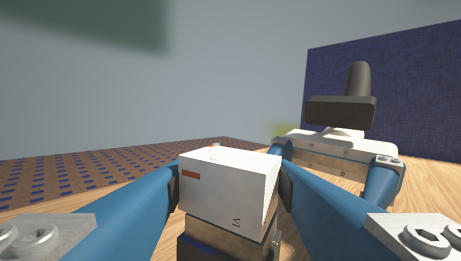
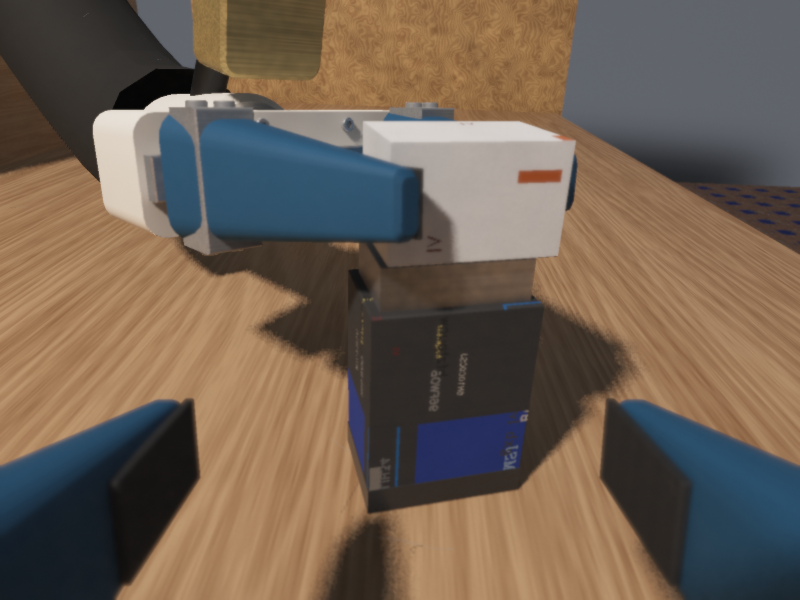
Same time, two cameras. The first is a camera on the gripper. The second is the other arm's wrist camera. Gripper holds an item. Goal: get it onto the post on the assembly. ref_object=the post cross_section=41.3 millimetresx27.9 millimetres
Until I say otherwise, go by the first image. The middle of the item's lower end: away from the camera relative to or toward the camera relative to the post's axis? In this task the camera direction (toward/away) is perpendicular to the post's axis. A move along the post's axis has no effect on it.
Away
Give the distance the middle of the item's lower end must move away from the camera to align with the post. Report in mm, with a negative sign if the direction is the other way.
-2.2
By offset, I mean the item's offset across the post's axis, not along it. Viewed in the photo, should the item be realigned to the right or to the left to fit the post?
Right
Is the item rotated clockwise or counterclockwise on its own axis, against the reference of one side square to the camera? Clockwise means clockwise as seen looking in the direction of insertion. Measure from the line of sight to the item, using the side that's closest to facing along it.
Clockwise
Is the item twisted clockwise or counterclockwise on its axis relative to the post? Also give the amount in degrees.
0 deg
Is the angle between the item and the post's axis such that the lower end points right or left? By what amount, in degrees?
0 deg
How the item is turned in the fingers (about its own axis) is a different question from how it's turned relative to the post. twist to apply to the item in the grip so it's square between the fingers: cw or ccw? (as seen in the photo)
ccw
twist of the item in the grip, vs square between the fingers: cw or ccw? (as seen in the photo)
cw
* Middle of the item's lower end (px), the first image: [229, 207]
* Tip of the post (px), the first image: [232, 212]
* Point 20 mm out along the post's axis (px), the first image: [234, 176]
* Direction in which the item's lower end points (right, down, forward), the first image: [-0.05, 0.99, 0.12]
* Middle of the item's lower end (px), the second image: [454, 241]
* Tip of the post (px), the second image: [443, 245]
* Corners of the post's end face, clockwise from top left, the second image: [359, 232], [494, 226], [536, 259], [380, 268]
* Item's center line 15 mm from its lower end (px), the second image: [459, 186]
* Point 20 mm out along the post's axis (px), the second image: [448, 171]
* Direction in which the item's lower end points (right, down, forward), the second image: [-0.03, 0.91, 0.42]
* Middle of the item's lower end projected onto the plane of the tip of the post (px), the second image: [454, 246]
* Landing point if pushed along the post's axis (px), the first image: [229, 210]
